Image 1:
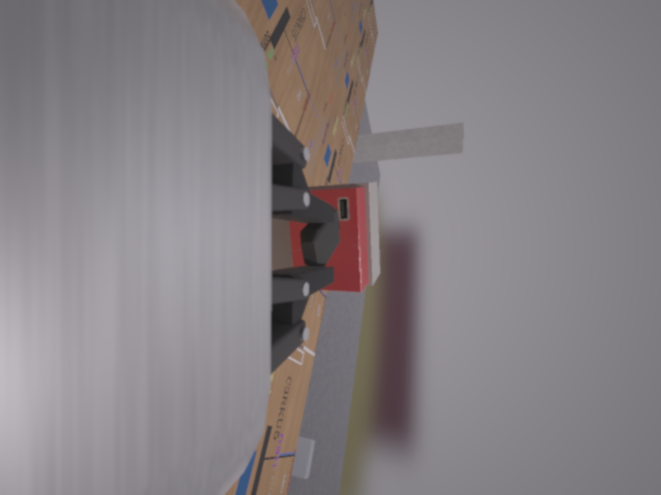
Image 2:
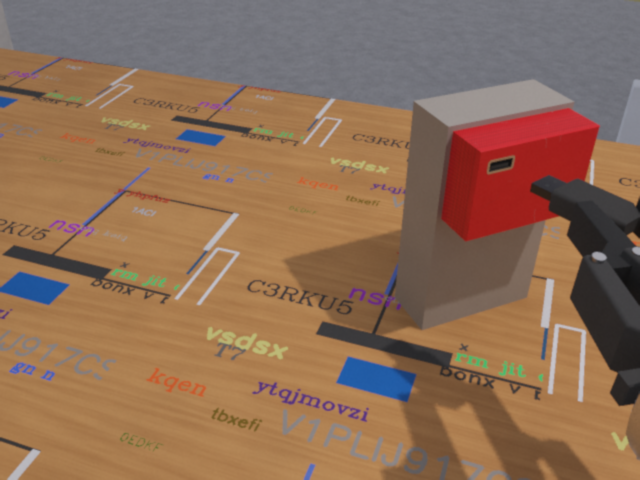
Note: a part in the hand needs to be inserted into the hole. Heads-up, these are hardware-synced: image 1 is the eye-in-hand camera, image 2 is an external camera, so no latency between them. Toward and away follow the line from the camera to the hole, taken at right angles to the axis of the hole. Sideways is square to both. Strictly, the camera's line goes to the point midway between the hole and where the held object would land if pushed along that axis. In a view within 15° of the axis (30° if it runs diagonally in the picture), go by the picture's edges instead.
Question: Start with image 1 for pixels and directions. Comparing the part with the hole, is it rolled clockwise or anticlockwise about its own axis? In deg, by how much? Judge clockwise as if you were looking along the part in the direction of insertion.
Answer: 0 degrees

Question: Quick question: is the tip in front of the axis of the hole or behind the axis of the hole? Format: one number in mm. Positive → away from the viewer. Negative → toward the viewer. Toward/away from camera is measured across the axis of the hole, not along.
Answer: 0

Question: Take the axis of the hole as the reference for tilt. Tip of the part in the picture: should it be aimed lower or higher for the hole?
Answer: lower

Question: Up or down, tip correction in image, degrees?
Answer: Down 13°
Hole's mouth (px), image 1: [343, 209]
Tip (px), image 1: [335, 218]
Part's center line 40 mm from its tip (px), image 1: [311, 250]
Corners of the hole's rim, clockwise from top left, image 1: [339, 199], [346, 199], [347, 218], [340, 218]
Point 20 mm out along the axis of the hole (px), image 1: [333, 212]
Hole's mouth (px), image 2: [500, 164]
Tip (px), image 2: [539, 183]
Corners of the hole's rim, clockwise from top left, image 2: [490, 162], [513, 157], [511, 166], [488, 172]
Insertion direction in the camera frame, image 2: [-0.40, -0.53, 0.75]
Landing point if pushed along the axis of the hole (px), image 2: [507, 160]
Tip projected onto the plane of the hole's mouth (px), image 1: [346, 214]
